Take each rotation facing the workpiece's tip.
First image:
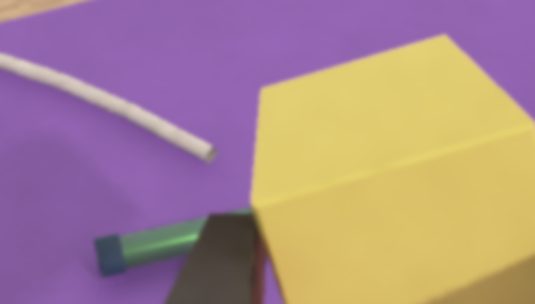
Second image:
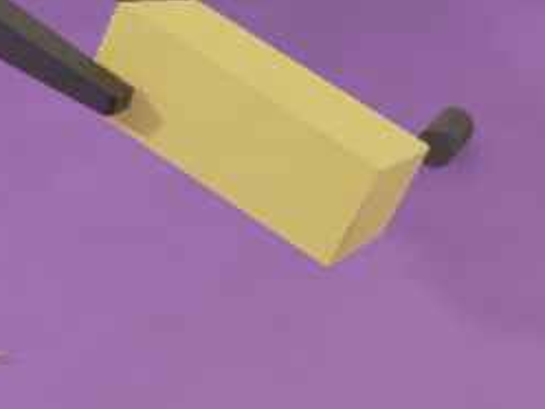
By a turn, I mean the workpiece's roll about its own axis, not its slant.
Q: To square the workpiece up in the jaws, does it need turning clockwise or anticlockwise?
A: anticlockwise
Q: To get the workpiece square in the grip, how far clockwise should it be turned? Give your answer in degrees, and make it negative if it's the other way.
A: -16
